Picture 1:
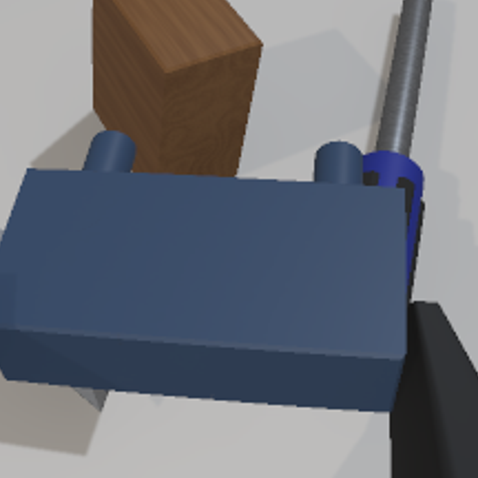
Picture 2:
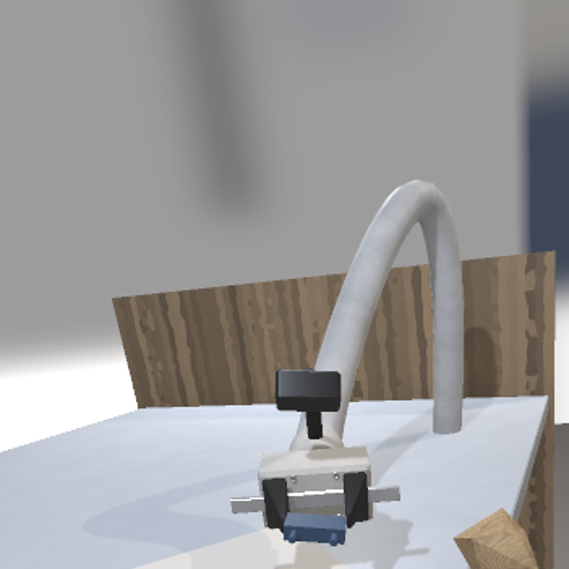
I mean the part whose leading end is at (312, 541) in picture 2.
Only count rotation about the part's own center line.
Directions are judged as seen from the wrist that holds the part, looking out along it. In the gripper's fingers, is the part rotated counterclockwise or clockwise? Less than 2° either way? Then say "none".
counterclockwise
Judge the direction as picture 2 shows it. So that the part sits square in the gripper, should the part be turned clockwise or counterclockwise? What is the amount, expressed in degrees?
counterclockwise, 7°
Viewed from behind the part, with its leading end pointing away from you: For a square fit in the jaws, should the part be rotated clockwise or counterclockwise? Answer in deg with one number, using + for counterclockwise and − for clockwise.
-7
